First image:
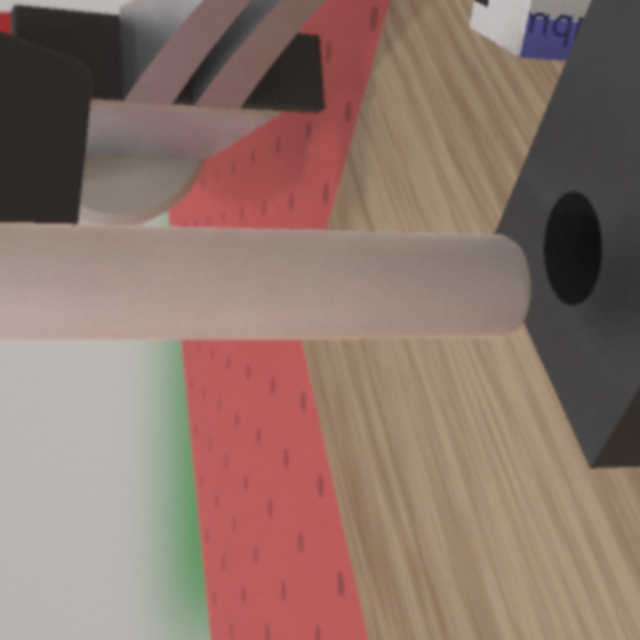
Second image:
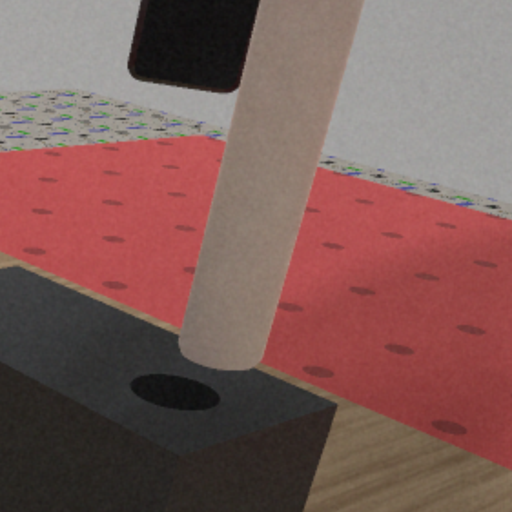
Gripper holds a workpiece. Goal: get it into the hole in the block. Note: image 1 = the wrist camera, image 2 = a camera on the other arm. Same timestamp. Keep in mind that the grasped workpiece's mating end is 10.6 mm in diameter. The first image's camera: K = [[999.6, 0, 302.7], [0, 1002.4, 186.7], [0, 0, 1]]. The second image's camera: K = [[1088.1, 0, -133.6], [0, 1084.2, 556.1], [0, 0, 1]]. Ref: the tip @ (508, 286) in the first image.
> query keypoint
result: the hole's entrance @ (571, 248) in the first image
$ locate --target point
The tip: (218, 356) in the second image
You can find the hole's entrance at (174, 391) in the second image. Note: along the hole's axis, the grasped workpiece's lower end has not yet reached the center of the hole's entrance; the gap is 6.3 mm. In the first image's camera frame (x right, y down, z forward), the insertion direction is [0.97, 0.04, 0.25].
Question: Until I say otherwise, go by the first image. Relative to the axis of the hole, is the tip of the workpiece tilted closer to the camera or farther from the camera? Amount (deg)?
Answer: 0°
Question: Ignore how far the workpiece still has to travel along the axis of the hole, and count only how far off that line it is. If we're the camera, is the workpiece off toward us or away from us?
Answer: away from us
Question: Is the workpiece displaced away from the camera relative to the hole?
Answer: Yes
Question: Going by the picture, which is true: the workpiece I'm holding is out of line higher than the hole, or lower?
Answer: lower
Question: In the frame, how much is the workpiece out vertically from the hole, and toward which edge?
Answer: 4.0 mm, toward the bottom edge
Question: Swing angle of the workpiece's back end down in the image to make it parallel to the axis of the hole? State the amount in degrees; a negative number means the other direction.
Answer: 0
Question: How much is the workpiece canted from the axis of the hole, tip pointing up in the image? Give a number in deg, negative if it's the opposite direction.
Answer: 0
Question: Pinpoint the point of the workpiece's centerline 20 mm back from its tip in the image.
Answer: (322, 284)
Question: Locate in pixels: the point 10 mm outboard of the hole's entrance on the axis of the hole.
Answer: (482, 246)
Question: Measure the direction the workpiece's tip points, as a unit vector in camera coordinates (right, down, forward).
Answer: [0.97, 0.03, 0.25]
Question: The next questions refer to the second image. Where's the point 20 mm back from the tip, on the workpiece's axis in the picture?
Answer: (259, 197)
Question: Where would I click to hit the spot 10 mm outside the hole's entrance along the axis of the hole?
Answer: (191, 319)
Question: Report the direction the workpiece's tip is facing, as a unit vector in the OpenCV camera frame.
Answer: [-0.07, 0.84, 0.53]
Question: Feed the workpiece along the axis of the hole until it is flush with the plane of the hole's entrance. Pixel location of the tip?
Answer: (206, 400)
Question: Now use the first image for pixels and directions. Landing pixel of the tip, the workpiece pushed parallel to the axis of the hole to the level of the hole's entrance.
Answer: (563, 287)
